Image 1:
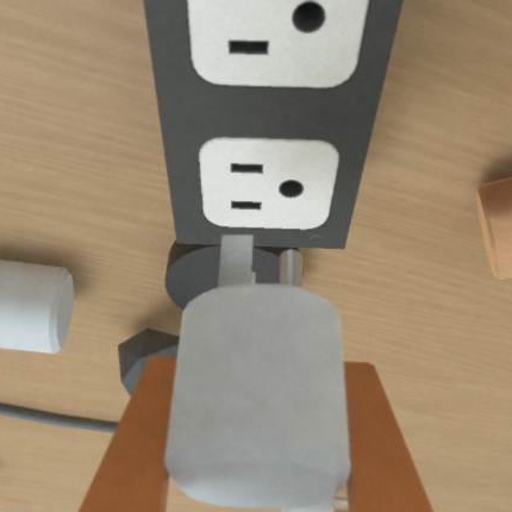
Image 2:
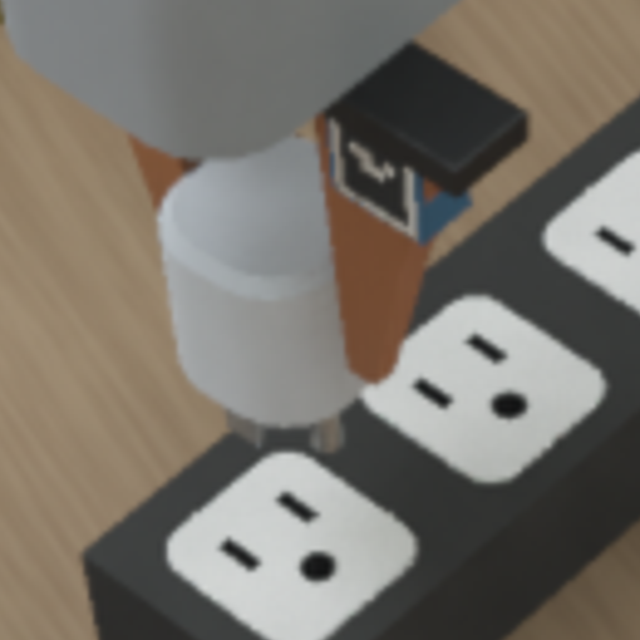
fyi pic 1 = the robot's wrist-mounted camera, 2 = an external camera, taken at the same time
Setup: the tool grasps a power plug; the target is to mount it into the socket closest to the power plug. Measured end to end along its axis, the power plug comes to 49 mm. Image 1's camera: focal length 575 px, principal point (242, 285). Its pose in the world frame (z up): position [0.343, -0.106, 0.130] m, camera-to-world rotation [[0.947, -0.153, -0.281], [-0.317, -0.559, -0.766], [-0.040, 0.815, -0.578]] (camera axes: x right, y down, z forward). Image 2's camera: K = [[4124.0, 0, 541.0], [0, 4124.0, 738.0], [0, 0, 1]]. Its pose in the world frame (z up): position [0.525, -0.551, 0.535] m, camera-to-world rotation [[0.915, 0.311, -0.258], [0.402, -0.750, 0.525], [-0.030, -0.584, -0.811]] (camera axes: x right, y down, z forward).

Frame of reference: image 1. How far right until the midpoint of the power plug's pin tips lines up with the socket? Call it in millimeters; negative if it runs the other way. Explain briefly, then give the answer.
Leading end at (263, 255), socket at (267, 188)
Gap along the axis ≈ 25.0 mm
Pushed straight in, it lands at (265, 173)
Its miss has a component of 2.1 px left
Scale that way ≈ 4.12 px/mm
Offset = 2.1 / 4.12 = 0.5 mm
Answer: 0.5
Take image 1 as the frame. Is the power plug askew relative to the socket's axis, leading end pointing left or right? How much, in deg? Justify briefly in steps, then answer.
Leading end at (263, 255)
30 mm back along its center line: (260, 382)
If it were straight, that would be at (260, 382)
The difference has a component of 0.3 px left
At about 5.42 px/mm, that's 0.3 / 5.42 = 0.1 mm
Its back end leans asin(0.1 / 30) = 0° that way
Answer: 0°
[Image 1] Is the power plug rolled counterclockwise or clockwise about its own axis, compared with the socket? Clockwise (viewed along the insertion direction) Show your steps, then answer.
Across its leading end, its midline runs from (225, 255) to (301, 255)
Matched to the socket, that would run from (225, 253) to (301, 256)
So it's rolled about 4° counterclockwise
Answer: Counterclockwise
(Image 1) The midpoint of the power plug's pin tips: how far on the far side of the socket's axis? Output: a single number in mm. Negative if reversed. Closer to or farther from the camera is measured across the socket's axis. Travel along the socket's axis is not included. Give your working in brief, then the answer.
Image 1: leading end at (263, 255), socket at (267, 188)
Image 2: leading end at (298, 425), socket at (291, 547)
Let g be the gap along the axis, d the offset away from image 1's camera, and s the offset to the right in image 1
s ≈ -0.5 mm
In image 1 it looks 14.2 mm out along the axis: 0.71 g + 0.71 d = 14.2
In image 2 it looks 18.4 mm out along the axis: 0.63 g - 0.51 d - 0.59 s = 18.4
Solving: g = 24.8 mm, d = -4.8 mm
Answer: -4.8
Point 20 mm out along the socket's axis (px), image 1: (265, 251)
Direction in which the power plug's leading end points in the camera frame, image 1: [0.04, -0.82, 0.58]
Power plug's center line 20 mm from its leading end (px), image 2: (287, 338)
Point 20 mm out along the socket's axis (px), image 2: (281, 466)
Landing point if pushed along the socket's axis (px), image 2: (310, 527)
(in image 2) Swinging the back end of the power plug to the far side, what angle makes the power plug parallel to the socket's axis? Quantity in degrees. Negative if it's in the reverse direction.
0
